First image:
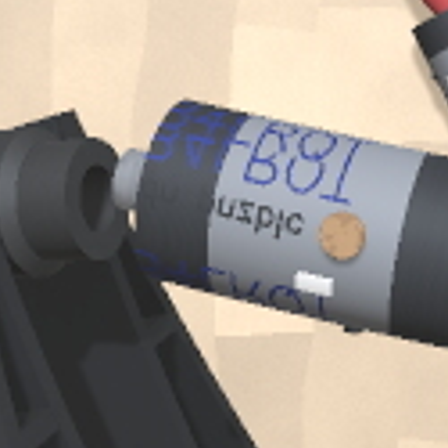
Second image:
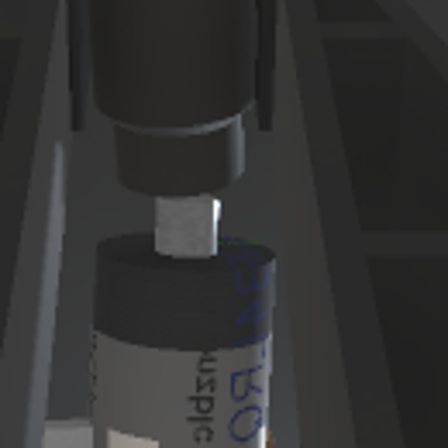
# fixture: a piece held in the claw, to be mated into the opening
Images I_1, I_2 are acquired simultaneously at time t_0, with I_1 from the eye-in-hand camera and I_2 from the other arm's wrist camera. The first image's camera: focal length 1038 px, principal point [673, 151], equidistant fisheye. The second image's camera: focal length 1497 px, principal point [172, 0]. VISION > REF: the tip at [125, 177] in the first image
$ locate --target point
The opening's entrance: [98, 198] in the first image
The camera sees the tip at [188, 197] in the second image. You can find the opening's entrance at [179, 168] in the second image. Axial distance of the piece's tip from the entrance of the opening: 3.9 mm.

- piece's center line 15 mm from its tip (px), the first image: [271, 213]
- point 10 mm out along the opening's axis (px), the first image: [186, 194]
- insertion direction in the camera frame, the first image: [-1.00, 0.06, 0.03]
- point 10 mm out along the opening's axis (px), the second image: [183, 267]
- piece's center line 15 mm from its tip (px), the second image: [180, 358]
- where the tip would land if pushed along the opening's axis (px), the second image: [186, 159]
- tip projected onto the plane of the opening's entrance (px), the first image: [91, 180]
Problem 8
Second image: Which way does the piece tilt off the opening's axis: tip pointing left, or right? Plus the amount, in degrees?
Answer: 5 degrees right
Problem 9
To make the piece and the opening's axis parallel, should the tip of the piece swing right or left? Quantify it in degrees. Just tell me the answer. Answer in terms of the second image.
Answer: 5 degrees left
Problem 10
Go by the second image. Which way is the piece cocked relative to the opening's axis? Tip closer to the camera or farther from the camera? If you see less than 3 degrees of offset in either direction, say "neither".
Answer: farther
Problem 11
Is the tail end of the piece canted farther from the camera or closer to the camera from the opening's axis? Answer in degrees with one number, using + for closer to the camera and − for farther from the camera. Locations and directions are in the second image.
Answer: 16
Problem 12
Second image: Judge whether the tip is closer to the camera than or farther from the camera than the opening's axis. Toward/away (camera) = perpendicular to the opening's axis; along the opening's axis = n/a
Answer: farther
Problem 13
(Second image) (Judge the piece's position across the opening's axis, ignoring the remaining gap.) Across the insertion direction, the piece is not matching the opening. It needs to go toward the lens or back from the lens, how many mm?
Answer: Toward the lens, 2 mm.
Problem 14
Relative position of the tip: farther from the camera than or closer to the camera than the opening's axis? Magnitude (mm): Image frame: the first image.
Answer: 1 mm closer
